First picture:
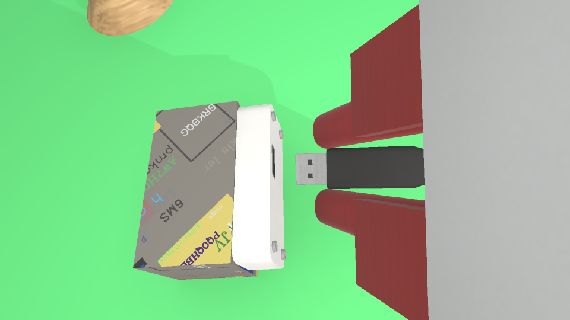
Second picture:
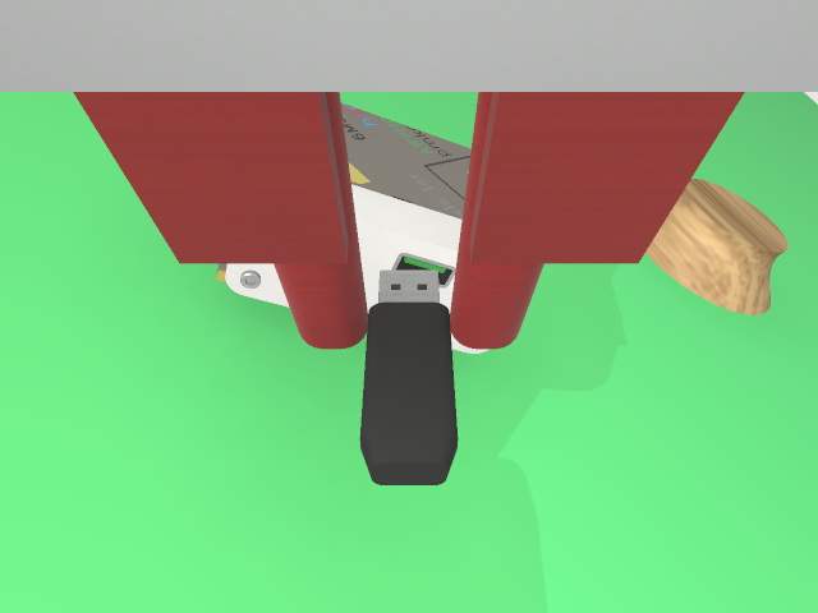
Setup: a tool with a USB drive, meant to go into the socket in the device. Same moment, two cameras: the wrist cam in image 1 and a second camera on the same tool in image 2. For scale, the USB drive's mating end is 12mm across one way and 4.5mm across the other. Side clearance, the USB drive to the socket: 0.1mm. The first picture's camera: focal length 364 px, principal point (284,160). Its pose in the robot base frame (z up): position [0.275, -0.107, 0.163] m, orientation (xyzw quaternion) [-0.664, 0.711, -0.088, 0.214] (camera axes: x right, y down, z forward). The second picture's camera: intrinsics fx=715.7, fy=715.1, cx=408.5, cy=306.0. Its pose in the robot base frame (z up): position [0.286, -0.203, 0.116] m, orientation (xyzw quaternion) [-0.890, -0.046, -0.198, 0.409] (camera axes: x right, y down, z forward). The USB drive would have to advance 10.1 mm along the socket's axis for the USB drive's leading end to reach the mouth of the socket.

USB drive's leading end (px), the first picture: (296,169)
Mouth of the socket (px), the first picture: (273,161)
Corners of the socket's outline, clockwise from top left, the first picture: (272,145), (274,150), (274,177), (272,173)
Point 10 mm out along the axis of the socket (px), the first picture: (297,159)
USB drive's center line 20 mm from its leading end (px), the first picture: (348,168)
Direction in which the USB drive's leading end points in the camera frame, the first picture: [-0.98, 0.02, 0.19]
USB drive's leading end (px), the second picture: (408,278)
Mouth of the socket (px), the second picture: (424,270)
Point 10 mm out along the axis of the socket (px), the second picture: (428,299)
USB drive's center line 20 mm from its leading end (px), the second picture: (408,344)
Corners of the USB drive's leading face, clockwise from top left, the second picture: (379,269), (438,269), (437,286), (380,286)
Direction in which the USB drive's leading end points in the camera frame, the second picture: [0.00, -0.64, 0.77]
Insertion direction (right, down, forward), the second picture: [-0.07, -0.66, 0.75]
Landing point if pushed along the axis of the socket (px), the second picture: (405,249)
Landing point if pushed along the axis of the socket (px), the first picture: (271,171)
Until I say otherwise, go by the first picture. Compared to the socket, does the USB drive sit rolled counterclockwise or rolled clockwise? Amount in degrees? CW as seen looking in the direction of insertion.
23° counterclockwise
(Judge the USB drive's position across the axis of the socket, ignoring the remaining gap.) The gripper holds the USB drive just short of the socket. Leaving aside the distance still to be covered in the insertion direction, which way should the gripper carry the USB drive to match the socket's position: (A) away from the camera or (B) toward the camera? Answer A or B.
A
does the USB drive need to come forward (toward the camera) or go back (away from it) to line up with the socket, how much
back, 6.3 mm
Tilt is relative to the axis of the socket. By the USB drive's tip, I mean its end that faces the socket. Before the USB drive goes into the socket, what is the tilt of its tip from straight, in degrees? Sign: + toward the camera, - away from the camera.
-2°
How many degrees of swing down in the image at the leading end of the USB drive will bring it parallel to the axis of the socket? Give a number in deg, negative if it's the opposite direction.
4
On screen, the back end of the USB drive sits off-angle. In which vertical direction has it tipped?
Down
